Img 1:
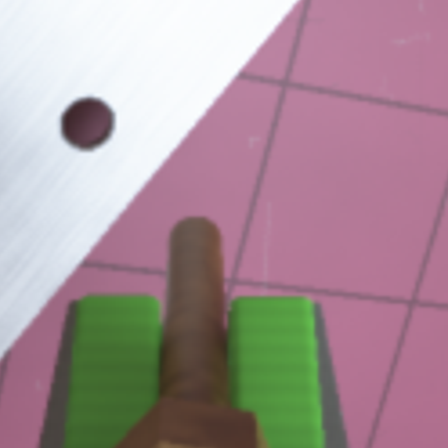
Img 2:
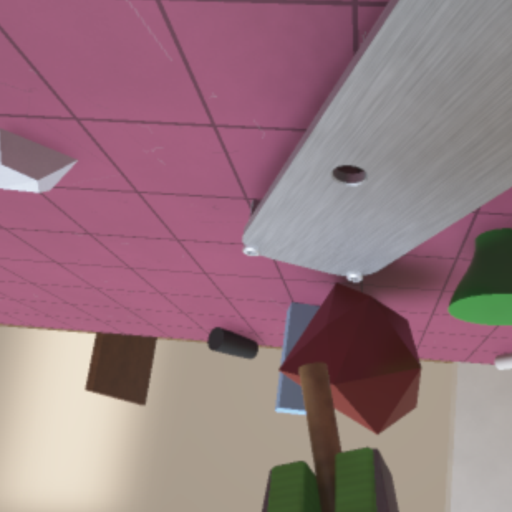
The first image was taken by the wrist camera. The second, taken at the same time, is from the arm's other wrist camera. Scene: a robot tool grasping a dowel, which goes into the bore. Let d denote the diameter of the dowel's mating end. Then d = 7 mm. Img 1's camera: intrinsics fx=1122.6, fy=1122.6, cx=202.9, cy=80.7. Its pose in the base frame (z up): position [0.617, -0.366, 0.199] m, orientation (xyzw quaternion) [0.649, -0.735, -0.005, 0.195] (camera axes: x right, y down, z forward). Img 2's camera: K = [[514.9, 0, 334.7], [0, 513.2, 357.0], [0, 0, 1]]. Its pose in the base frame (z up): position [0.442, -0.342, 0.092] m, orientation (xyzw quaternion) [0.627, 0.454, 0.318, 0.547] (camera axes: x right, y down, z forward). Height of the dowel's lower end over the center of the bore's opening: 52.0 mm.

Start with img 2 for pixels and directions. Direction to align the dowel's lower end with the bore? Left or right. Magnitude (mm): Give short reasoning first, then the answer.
Tip at (312, 366), bore at (349, 175)
Gap along the axis ≈ 52.0 mm
Pushed straight in, it lands at (333, 176)
Its miss has a component of 15.7 px left
Scale that way ≈ 3.76 px/mm
Offset = 15.7 / 3.76 = 4.2 mm
Final answer: right, 4.2 mm

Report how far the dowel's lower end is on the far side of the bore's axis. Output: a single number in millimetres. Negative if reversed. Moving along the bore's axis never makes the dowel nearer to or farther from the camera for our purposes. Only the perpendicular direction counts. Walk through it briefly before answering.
Img 2: tip at (312, 366), bore at (349, 175)
Img 1: tip at (195, 241), bore at (87, 124)
Let g be the gap along the axis, d the offset away from img 2's camera, and s the offset to the right in img 2
s ≈ -4.2 mm
In img 2 it looks 45.2 mm out along the axis: 0.86 g + 0.52 d + 0.01 s = 45.2
In img 1 it looks 20.3 mm out along the axis: 0.35 g - 0.61 d - 0.71 s = 20.3
Solving: g = 51.8 mm, d = 1.3 mm
Final answer: 1.3

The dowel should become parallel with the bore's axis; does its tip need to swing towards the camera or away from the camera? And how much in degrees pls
towards, 5°

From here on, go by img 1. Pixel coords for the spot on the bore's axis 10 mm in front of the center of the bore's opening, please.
(99, 142)

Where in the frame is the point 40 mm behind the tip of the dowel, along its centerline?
(194, 410)

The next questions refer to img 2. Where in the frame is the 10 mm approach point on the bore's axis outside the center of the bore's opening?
(345, 210)

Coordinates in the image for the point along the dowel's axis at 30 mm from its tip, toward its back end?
(333, 490)

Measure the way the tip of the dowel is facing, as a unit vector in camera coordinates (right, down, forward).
[-0.17, -0.95, 0.28]

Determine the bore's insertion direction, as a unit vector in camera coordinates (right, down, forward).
[0.10, -0.98, 0.20]

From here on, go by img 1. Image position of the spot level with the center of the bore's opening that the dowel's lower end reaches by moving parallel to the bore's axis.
(112, 122)

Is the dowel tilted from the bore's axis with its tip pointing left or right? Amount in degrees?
right, 16°
